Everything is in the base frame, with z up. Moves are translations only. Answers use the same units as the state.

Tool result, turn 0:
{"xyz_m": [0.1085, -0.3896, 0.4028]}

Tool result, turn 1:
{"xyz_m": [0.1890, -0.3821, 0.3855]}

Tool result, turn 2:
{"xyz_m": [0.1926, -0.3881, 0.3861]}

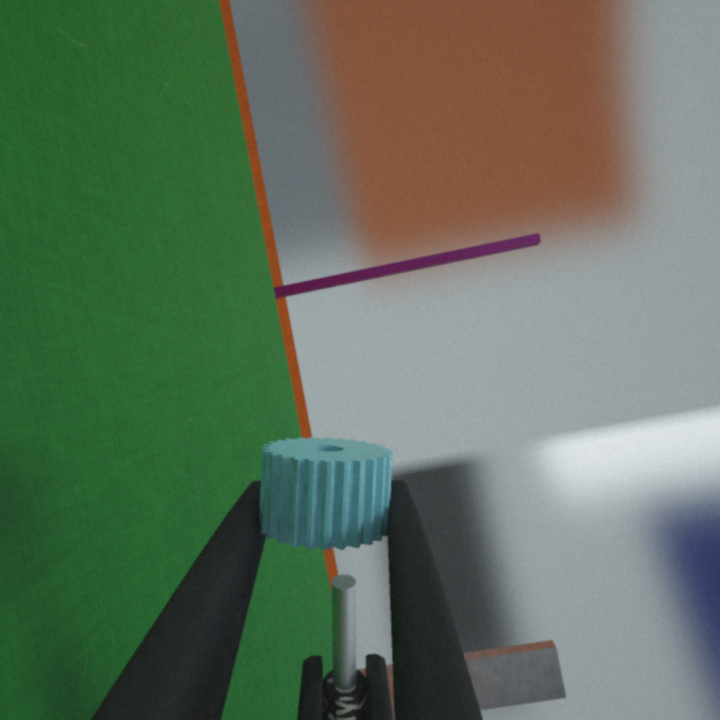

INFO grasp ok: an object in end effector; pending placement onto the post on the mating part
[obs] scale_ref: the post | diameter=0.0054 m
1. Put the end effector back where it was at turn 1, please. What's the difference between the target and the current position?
[-0.0036, 0.0060, -0.0006]
